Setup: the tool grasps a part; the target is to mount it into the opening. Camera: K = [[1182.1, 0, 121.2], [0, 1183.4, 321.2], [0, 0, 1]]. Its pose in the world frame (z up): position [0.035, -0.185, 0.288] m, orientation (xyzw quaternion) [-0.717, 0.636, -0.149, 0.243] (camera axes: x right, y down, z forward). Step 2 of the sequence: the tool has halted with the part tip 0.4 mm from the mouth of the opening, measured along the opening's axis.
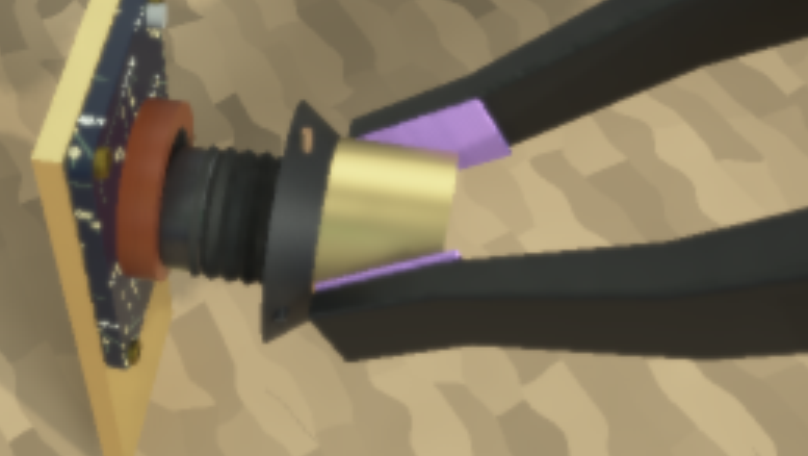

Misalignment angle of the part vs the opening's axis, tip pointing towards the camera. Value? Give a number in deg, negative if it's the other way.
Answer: -1
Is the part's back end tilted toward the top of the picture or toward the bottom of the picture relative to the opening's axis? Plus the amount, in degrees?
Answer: 0 deg
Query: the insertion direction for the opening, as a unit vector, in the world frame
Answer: [0.10, 1.00, 0.00]
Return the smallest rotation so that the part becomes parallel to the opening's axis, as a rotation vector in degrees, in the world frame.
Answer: [1, 0, 1]
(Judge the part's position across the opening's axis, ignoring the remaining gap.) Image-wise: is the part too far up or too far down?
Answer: Too far down
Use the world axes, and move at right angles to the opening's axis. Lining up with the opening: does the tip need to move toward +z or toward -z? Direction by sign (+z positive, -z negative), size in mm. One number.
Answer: 0.6
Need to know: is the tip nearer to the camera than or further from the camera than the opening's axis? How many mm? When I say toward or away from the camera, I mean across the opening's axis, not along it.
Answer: Hard to tell from this view: probably between 9.0 mm nearer and 8.0 mm further. I'd look again from closer, or from another side.
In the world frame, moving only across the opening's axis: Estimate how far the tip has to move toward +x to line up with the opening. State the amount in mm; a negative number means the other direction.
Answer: 3.9
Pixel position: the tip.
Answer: (172, 206)
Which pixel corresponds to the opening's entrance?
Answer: (174, 192)
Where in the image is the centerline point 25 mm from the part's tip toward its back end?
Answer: (275, 221)
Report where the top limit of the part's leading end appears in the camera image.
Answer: (181, 147)
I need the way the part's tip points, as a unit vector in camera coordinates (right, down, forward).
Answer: [-0.96, -0.16, 0.23]
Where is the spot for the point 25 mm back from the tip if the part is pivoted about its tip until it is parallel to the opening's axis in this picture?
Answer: (275, 221)
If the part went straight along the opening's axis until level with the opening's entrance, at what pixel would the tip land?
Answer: (171, 206)
